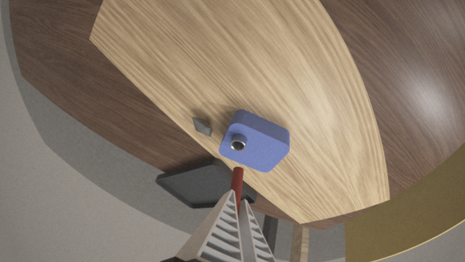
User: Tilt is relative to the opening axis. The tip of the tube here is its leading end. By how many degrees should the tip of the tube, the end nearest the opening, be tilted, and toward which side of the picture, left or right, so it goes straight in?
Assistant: 6.1° to the right
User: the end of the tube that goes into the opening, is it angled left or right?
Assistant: left
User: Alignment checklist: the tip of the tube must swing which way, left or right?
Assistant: right
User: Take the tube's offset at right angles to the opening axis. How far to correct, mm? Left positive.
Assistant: 7.6 mm
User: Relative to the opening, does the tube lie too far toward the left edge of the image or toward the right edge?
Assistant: It lies too far toward the right edge.
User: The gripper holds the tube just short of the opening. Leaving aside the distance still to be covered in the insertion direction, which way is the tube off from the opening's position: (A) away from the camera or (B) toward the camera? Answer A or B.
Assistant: B
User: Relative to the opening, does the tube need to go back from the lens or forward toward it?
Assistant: Back from the lens, 7.1 mm.
